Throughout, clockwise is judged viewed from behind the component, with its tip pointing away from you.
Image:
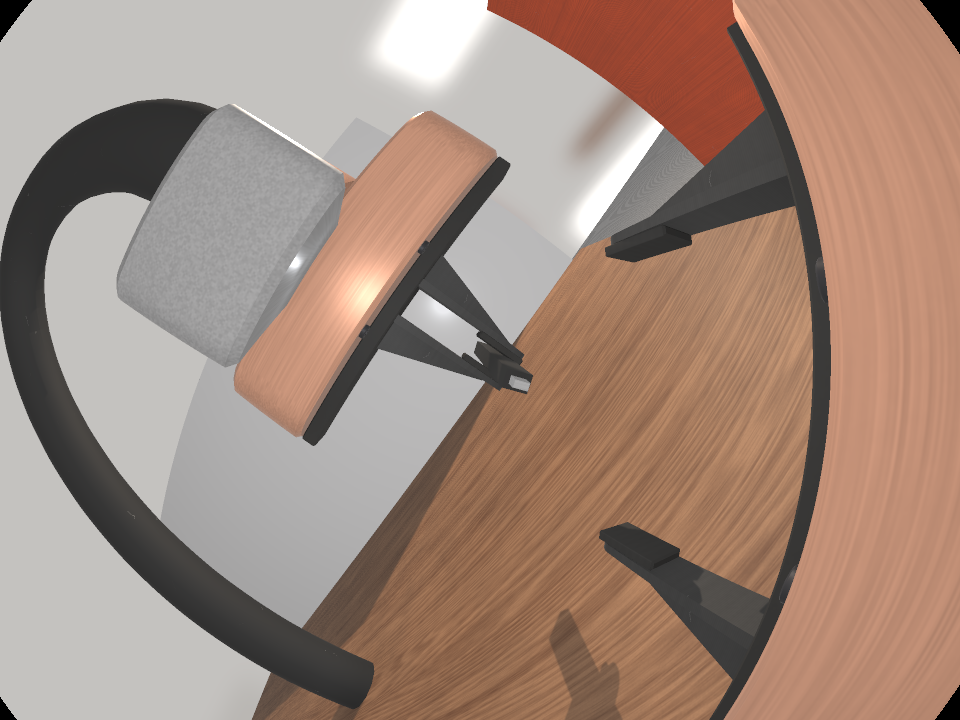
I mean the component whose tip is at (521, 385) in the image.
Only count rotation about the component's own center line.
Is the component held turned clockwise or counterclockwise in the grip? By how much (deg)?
Clockwise, 19 degrees
